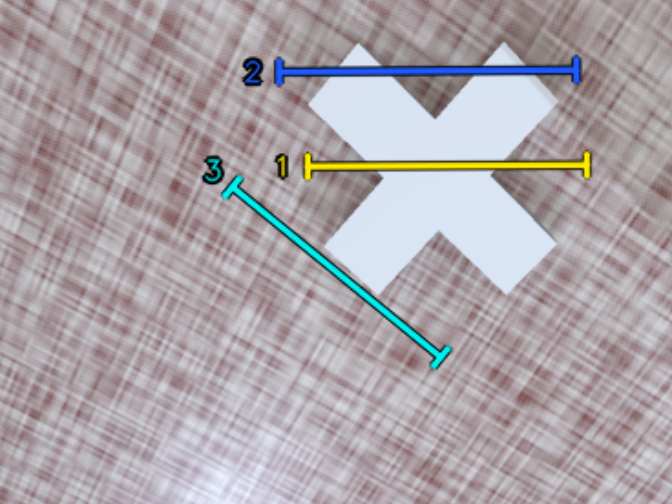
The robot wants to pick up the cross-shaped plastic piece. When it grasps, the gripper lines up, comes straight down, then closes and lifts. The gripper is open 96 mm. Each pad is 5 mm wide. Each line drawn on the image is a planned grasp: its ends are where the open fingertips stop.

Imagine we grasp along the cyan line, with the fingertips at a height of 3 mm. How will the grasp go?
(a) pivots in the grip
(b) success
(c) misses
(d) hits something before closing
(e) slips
c
